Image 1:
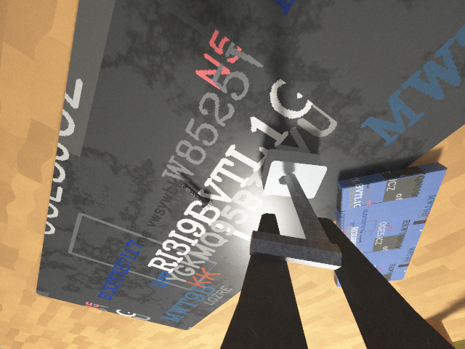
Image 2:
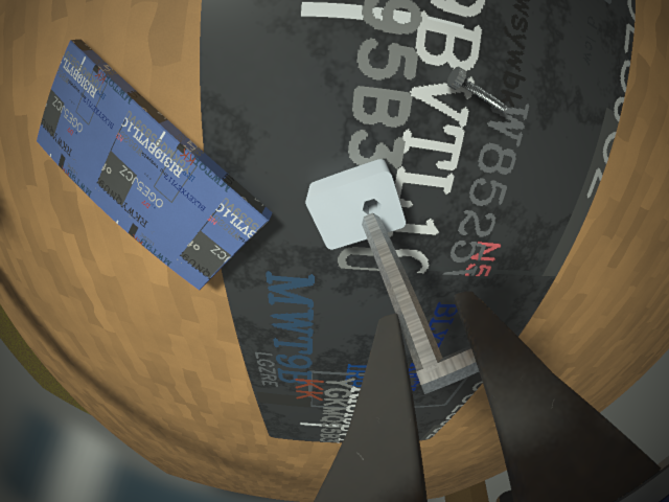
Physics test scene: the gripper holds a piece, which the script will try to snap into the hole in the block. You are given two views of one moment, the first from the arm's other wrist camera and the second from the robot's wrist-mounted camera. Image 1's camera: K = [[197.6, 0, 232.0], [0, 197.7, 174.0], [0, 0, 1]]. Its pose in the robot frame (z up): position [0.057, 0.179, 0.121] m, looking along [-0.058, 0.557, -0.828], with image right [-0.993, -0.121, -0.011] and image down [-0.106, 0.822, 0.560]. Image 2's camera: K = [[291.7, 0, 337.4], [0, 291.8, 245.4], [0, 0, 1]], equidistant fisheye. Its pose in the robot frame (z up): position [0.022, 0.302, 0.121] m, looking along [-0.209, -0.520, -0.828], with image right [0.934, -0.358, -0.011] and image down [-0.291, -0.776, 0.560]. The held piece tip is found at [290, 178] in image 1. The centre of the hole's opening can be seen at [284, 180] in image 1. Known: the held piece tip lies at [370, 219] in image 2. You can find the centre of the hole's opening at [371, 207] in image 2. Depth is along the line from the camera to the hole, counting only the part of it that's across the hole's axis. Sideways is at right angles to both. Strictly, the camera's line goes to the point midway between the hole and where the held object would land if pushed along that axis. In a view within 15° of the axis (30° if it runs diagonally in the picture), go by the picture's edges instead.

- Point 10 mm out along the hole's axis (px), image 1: [287, 189]
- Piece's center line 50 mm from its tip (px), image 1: [310, 225]
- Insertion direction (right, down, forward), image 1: [0.01, -0.56, 0.83]
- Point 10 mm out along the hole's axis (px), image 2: [374, 219]
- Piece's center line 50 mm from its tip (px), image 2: [414, 326]
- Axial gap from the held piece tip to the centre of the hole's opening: 2.6 mm
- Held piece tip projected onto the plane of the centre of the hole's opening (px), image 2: [369, 216]
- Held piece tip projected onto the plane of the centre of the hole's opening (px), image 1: [289, 175]
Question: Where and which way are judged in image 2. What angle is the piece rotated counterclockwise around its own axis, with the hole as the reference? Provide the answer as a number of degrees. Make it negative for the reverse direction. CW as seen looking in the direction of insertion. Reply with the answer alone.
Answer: 1.1
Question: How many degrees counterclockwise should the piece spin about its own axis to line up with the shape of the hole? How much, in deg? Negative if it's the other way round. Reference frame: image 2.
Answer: -1.1
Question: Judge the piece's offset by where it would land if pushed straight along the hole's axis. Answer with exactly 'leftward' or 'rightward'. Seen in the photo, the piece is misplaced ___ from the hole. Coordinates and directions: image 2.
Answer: leftward
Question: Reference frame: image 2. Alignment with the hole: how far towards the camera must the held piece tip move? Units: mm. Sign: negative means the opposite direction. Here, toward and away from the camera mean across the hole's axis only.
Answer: 4.0
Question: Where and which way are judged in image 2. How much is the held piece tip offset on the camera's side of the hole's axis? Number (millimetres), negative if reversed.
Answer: -4.0
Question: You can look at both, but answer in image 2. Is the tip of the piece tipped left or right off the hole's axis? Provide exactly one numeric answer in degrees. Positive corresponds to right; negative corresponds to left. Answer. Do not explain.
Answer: -9.1
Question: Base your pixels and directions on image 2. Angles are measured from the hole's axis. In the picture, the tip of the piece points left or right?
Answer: left
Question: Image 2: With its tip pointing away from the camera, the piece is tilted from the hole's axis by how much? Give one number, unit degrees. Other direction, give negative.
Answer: -11.5
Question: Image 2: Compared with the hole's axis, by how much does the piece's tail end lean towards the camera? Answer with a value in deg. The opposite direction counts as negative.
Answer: -11.5
